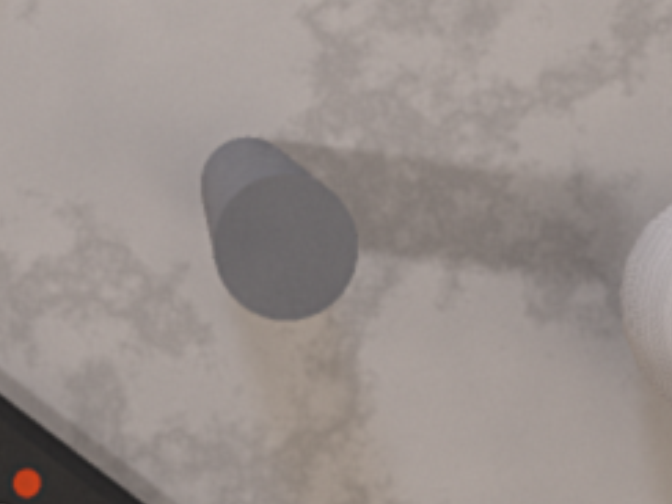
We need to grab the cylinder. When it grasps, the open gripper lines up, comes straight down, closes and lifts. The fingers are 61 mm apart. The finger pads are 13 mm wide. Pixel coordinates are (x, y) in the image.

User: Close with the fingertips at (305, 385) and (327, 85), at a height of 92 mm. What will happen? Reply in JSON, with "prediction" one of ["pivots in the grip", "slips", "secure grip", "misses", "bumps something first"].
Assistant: {"prediction": "secure grip"}
